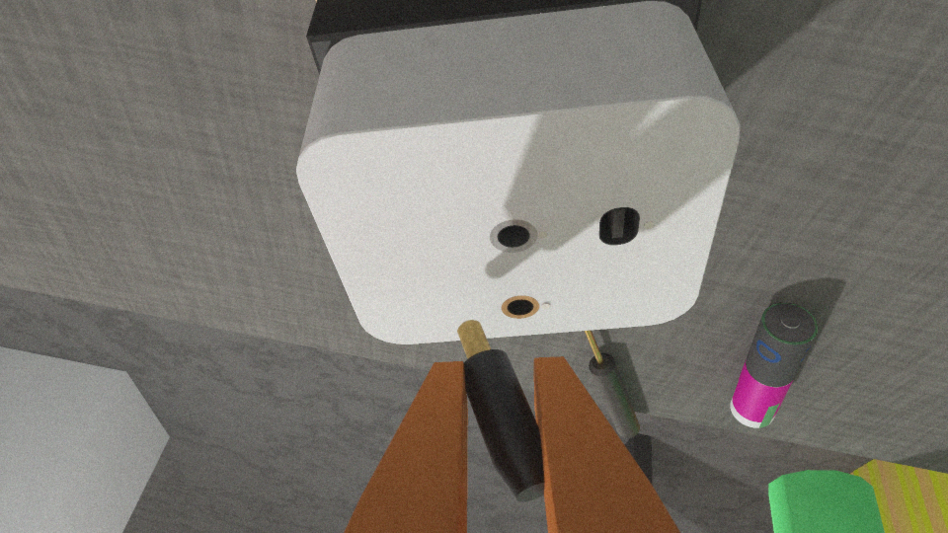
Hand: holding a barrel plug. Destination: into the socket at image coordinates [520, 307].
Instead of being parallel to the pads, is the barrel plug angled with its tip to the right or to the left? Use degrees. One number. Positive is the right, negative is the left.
-17
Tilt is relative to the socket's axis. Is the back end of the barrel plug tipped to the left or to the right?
right
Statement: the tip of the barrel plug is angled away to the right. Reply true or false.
false
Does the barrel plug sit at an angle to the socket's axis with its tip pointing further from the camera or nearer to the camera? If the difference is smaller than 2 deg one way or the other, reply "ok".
ok
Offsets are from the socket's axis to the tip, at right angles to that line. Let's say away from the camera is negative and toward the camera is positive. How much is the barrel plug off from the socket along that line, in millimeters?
+4.6 mm
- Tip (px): (467, 325)
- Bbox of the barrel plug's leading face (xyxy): [459, 319, 476, 330]
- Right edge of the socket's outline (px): (533, 306)
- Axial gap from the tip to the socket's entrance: 7.7 mm
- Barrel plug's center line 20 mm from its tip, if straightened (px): (469, 406)
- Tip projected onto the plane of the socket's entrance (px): (467, 297)
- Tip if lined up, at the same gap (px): (522, 334)
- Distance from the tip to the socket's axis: 13.0 mm
